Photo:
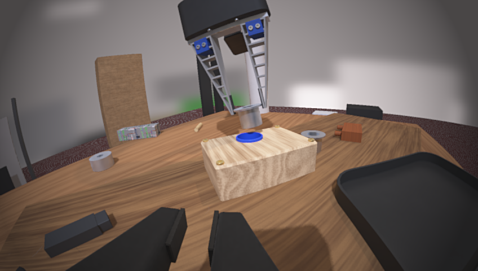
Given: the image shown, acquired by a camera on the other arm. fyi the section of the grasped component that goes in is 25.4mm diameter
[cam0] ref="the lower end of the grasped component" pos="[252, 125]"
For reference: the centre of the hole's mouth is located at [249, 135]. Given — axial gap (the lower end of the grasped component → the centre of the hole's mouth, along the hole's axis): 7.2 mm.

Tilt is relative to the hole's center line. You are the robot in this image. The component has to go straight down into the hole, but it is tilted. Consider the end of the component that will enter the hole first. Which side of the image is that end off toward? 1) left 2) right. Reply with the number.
2
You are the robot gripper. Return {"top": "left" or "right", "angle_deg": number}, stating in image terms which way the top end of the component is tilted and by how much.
{"top": "left", "angle_deg": 9.2}
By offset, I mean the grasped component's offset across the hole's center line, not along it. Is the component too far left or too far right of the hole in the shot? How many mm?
Right, 4.0 mm
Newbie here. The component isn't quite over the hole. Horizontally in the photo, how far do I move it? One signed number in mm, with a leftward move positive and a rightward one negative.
+4.0 mm
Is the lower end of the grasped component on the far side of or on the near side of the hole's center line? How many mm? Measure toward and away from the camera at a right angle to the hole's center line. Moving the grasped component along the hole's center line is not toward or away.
Hard to tell from this view: somewhere between 4.0 mm to the far side and 20.0 mm to the far side. I'd look again from closer, or from another side.
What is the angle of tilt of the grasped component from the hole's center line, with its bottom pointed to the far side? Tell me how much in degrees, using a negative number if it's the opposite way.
-2.8
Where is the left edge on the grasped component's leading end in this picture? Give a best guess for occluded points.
[241, 127]
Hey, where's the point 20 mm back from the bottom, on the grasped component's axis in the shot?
[248, 109]
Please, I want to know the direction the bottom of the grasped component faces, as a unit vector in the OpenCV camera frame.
[0.25, 0.94, 0.23]
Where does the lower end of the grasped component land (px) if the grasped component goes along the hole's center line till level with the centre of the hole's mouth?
[252, 131]
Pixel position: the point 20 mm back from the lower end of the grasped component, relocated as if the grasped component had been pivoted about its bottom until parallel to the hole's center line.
[250, 108]
